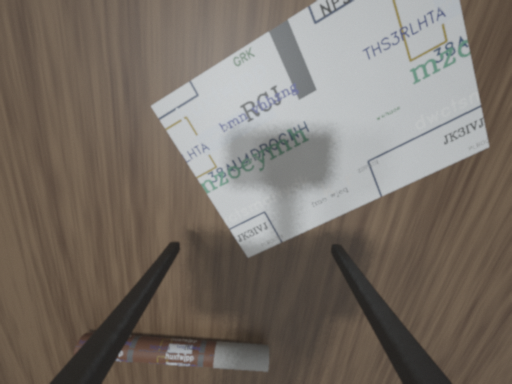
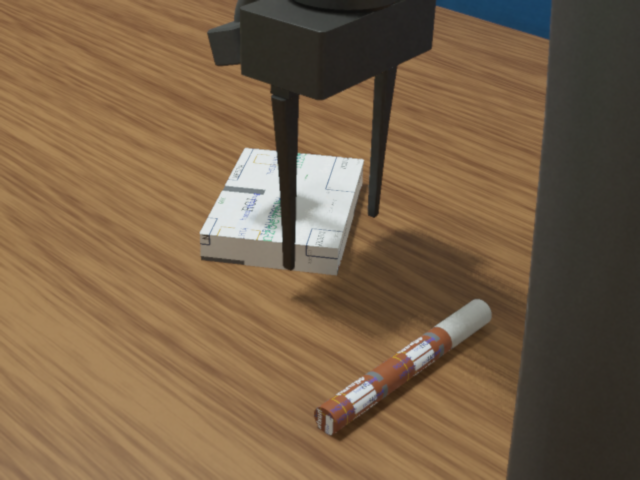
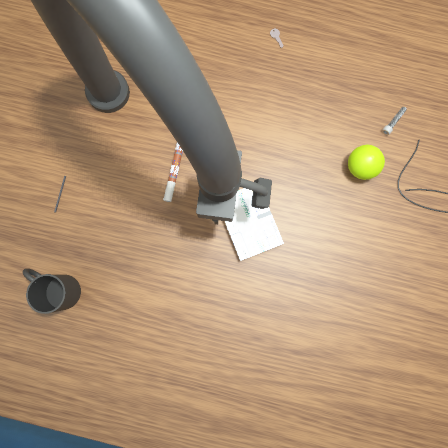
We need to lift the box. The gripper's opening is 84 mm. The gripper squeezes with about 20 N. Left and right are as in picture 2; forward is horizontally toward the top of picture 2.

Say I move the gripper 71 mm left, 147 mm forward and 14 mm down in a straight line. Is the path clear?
No
